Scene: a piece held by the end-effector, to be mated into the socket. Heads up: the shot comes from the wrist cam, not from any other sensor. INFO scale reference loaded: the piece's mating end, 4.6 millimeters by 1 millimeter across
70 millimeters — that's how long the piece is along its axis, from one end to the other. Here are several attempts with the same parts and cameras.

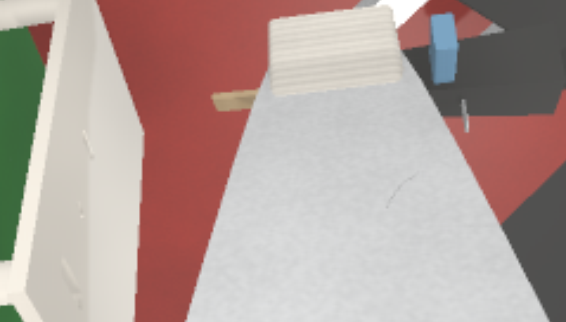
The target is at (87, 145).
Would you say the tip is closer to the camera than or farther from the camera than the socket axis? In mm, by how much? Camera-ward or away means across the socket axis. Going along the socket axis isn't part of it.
Closer, 3 mm

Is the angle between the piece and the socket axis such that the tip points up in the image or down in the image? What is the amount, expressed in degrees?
Up, 3°

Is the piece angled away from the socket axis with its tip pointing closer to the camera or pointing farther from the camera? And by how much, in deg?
Farther, 3°
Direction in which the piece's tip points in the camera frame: [-0.99, 0.10, 0.13]
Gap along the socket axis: 20 mm

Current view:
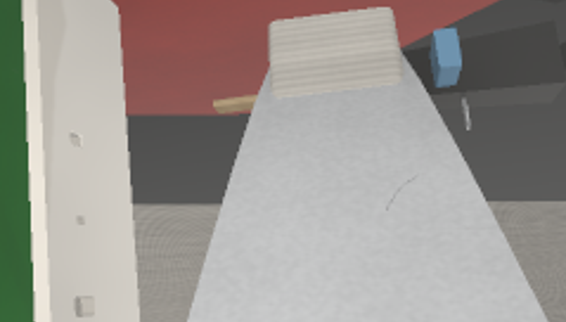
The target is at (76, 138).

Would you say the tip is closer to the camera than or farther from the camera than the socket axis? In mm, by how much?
Closer, 3 mm

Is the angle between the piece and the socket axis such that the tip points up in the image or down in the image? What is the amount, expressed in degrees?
0°

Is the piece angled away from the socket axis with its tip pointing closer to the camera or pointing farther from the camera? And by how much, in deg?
0°
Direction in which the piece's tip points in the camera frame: [-0.98, 0.14, 0.11]
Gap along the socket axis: 22 mm

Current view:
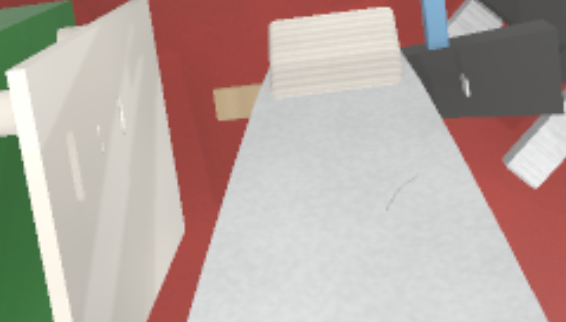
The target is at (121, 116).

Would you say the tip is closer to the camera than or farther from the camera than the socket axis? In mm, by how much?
0 mm

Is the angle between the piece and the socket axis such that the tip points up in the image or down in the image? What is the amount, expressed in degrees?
0°

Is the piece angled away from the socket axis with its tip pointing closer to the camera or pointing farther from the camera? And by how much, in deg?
0°
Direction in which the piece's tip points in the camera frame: [-0.99, 0.12, 0.11]
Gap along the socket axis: 14 mm

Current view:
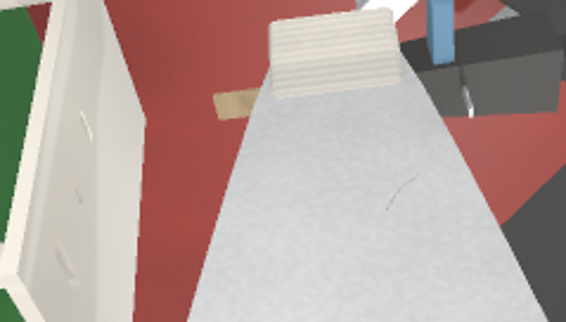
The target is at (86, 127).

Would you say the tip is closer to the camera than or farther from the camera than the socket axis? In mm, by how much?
0 mm

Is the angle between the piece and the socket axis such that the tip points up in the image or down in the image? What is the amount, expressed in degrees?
Up, 1°

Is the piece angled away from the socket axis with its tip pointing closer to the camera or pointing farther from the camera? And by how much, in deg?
0°
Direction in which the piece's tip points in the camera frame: [-0.99, 0.14, 0.07]
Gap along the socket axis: 19 mm

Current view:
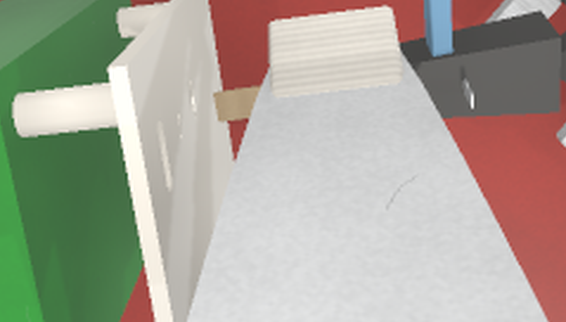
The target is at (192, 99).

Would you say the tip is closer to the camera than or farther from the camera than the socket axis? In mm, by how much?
Closer, 5 mm

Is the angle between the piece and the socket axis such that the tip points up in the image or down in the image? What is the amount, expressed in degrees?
Down, 1°

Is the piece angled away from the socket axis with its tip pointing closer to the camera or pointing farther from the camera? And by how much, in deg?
Closer, 4°
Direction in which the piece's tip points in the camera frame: [-0.99, 0.14, 0.05]
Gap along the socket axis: 4 mm

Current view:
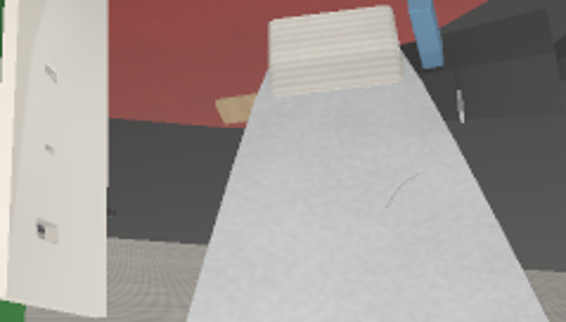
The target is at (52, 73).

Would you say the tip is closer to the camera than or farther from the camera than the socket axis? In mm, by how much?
Closer, 2 mm

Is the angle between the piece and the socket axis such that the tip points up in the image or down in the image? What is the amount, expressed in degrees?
Down, 4°

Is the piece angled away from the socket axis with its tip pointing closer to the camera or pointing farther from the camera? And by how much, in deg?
Farther, 9°
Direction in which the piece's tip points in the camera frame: [-0.95, 0.16, 0.27]
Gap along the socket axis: 25 mm

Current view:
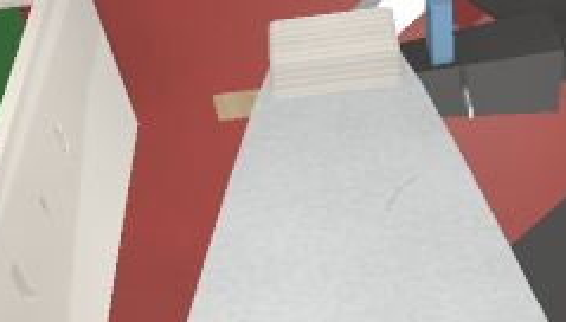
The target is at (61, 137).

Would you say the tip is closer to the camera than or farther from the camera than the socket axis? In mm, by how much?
Farther, 5 mm

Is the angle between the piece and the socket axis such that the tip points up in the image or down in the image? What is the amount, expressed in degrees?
Down, 2°

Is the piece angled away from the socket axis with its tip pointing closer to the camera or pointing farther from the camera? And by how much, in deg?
Closer, 2°
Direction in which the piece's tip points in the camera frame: [-0.99, 0.14, 0.09]
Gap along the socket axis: 21 mm
